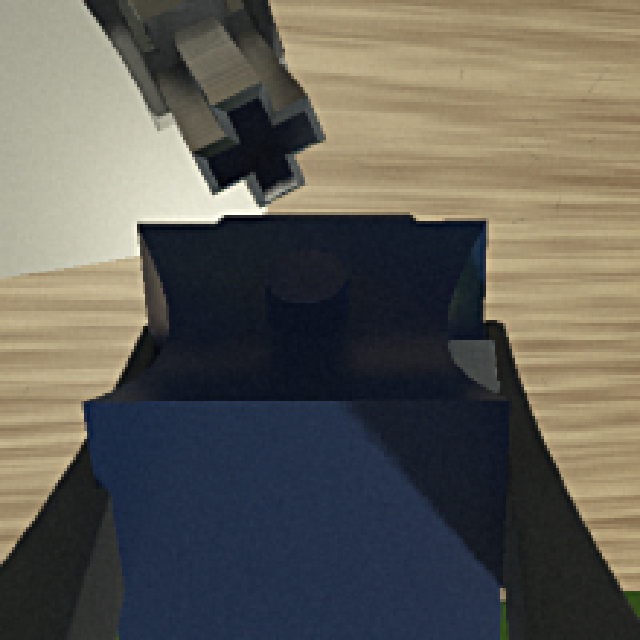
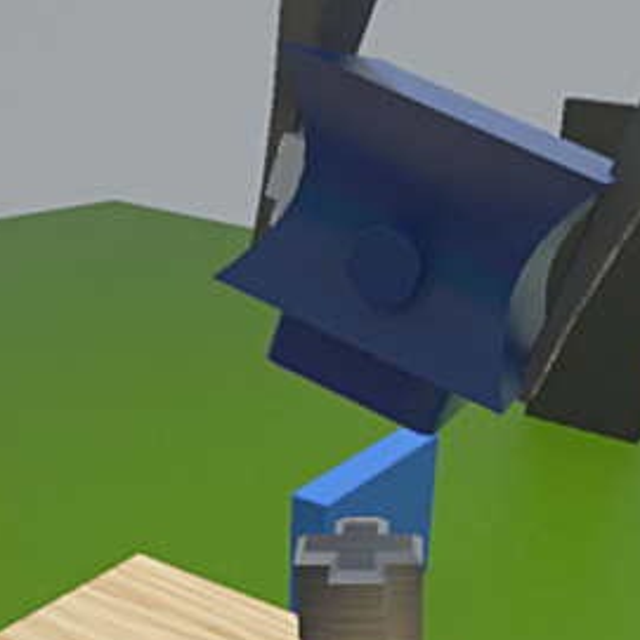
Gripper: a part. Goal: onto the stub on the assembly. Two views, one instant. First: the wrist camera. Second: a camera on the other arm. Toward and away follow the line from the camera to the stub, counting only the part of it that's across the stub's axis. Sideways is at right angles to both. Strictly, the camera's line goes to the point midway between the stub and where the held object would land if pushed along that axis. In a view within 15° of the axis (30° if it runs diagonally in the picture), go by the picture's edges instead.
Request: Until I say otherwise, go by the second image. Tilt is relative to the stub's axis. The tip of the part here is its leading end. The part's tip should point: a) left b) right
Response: b
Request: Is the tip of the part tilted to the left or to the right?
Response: The tip is tilted to the left.
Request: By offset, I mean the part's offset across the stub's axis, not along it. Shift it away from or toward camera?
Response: Toward
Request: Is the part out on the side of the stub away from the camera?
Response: Yes
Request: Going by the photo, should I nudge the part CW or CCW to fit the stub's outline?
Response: Nudge it 18° CCW.
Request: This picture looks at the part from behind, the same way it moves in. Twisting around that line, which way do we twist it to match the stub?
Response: Counterclockwise.
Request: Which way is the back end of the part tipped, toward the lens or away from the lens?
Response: Toward the lens
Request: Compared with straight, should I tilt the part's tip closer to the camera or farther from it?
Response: Closer to the camera.
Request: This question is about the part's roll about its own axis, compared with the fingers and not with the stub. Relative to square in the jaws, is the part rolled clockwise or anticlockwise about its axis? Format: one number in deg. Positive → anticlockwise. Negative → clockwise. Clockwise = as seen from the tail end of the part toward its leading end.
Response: 0
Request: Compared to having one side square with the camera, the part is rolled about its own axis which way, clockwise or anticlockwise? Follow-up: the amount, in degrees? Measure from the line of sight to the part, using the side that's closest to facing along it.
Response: Clockwise, 13°
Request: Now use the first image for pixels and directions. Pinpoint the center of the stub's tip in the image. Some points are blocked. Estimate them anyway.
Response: [262, 149]
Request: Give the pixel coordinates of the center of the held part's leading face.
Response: [320, 294]
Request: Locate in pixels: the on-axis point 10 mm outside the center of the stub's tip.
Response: [284, 183]
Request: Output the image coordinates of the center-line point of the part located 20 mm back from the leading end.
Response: [311, 418]
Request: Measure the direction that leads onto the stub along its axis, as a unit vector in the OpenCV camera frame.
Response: [-0.33, -0.32, 0.89]
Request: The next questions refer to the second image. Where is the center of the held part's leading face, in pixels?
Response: [375, 378]
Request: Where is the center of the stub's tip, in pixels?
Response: [359, 542]
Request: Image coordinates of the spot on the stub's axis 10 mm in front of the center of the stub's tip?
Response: [356, 471]
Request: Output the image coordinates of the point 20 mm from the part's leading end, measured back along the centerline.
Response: [431, 232]
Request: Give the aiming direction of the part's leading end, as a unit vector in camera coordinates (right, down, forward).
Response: [-0.36, 0.84, 0.41]
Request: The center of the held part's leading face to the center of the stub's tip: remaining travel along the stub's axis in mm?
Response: 18 mm
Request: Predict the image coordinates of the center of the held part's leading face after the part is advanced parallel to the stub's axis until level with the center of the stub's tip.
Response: [378, 505]
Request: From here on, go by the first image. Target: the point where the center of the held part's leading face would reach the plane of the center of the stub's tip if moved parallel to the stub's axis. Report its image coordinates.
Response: [277, 222]
